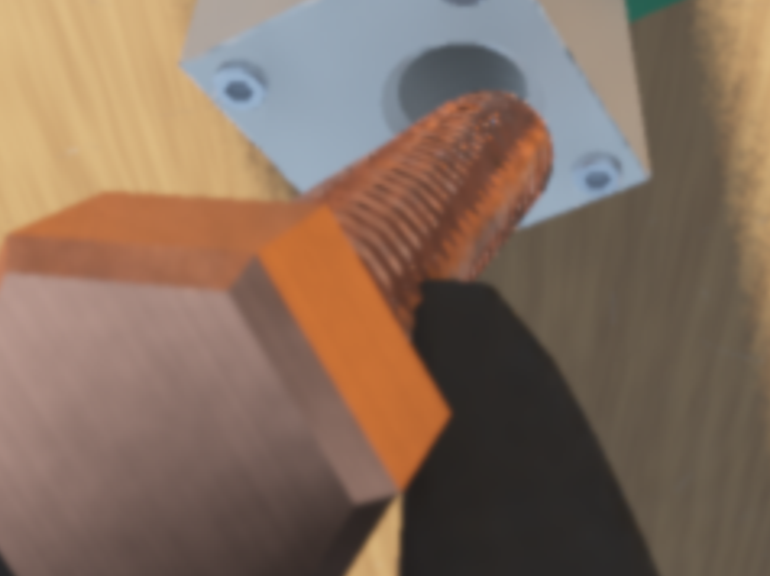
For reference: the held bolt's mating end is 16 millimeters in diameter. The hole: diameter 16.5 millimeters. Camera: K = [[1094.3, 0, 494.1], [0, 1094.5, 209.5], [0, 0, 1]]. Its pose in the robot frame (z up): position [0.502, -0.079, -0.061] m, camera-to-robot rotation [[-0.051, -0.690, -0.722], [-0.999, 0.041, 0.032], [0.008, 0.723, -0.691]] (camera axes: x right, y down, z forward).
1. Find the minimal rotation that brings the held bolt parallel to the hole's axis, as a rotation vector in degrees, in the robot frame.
[13, -31, 0]
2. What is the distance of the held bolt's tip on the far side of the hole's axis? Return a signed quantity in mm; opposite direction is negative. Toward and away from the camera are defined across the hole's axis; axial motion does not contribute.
1
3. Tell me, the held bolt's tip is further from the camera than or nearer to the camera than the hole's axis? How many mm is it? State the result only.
1 mm further
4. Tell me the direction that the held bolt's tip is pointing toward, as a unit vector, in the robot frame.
[-0.50, -0.22, -0.84]
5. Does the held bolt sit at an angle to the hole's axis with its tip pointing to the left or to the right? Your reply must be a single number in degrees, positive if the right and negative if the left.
15
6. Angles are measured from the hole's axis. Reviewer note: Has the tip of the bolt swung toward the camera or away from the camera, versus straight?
The tip has swung 30° away from the camera.
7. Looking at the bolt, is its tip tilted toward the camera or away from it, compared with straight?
away
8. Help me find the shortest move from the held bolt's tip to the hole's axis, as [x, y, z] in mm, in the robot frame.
[1.0, 3.6, 0.0]
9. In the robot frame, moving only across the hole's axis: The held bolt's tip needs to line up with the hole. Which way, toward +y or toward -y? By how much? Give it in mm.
4 mm +y
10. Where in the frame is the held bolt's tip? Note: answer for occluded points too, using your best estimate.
[492, 152]
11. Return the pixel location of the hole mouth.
[462, 105]
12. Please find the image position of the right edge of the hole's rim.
[528, 106]
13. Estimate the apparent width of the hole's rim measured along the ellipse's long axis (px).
131
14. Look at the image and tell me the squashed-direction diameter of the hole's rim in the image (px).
100
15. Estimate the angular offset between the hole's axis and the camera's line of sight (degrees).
41
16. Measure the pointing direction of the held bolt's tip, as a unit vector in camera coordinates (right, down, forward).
[0.24, -0.27, 0.93]
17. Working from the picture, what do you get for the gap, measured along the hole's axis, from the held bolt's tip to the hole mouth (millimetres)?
8
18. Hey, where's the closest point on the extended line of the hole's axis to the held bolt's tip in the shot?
[462, 147]
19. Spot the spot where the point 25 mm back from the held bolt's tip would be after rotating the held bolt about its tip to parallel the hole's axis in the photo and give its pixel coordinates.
[494, 315]
